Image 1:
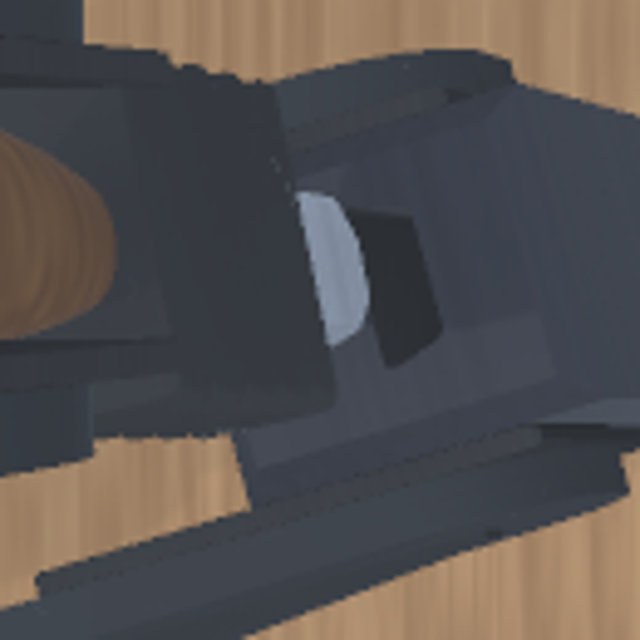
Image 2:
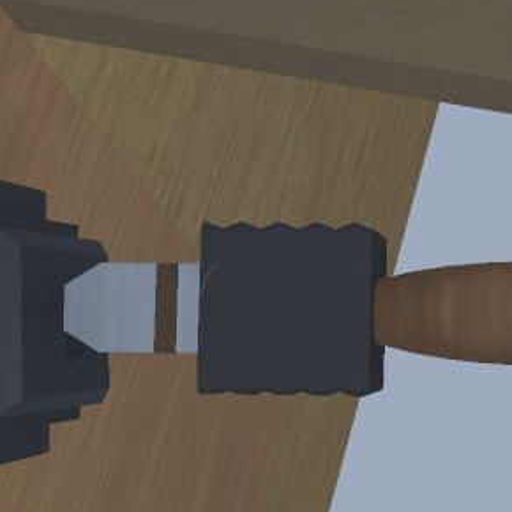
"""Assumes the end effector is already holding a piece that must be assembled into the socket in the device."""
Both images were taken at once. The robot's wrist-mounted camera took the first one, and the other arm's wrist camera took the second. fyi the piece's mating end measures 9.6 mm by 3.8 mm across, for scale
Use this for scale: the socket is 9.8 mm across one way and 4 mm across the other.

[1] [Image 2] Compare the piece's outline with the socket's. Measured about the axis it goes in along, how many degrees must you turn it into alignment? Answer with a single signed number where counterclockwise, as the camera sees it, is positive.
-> +4 degrees
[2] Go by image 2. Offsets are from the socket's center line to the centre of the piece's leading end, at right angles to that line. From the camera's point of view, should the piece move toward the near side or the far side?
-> Toward the far side.
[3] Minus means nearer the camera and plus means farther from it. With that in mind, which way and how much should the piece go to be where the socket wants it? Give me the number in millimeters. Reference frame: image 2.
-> +2 mm
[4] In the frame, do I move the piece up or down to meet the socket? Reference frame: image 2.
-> down
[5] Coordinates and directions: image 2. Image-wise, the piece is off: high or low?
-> High
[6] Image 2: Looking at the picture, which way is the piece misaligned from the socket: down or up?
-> Up
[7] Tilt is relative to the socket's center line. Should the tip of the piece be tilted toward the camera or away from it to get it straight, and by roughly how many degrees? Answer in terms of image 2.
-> Away from the camera, 2°
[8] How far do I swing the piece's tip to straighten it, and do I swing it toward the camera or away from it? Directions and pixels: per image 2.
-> 2°, away from the camera
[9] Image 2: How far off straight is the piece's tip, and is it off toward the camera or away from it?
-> 2°, toward the camera
